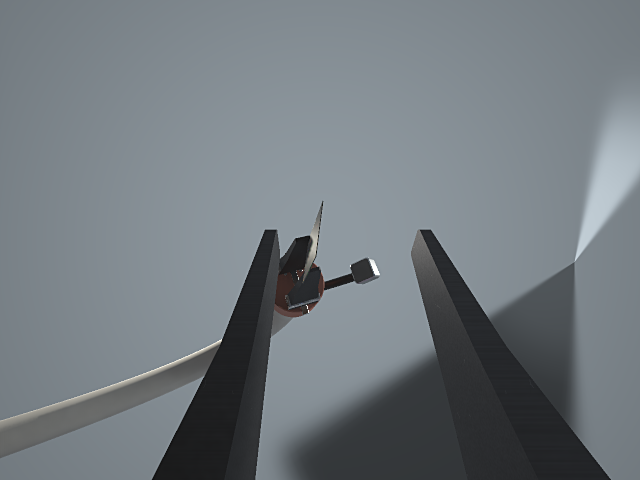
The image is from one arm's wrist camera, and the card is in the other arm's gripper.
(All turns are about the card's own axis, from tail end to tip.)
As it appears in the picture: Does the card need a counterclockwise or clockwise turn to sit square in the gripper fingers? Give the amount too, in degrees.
25° counterclockwise

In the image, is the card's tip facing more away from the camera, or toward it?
toward

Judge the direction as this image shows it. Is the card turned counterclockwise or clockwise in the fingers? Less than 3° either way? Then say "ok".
clockwise

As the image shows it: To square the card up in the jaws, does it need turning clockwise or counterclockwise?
counterclockwise
